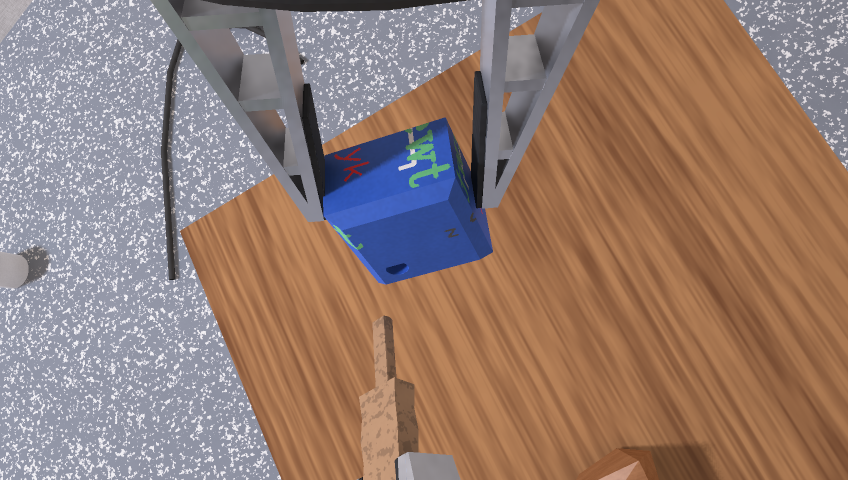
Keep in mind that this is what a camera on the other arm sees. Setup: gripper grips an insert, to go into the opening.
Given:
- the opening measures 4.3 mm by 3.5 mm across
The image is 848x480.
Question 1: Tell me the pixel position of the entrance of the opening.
(397, 268)
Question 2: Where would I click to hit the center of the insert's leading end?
(382, 320)
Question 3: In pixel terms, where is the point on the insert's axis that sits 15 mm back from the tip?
(386, 394)
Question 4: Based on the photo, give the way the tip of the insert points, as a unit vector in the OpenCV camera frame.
[-0.09, -0.79, 0.60]
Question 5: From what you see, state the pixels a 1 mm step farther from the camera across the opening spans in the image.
2.8
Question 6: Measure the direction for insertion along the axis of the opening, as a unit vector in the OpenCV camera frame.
[-0.10, -0.83, 0.56]
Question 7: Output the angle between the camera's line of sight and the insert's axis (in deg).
59
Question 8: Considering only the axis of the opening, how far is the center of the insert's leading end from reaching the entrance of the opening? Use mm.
8.8 mm
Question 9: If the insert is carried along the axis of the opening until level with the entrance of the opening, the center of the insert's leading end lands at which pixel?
(379, 280)
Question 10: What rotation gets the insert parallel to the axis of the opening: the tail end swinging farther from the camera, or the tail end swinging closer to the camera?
Farther
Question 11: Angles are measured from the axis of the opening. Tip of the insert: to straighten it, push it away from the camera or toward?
Toward
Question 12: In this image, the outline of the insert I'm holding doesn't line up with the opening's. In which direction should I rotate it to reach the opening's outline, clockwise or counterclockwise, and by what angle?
Clockwise, 26°.
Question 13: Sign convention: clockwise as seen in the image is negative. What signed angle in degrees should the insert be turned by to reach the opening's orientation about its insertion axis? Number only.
-26
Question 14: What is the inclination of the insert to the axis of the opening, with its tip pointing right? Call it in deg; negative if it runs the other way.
1
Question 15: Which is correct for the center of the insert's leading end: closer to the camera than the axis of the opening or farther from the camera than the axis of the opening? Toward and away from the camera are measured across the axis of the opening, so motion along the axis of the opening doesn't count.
Farther
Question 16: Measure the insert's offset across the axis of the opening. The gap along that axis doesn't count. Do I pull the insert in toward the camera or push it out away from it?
Pull it in toward the camera, 3.8 mm.
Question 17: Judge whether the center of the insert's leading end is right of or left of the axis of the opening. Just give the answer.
Left
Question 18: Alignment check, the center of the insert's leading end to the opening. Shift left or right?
Right
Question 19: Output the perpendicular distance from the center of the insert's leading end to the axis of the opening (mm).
5.3
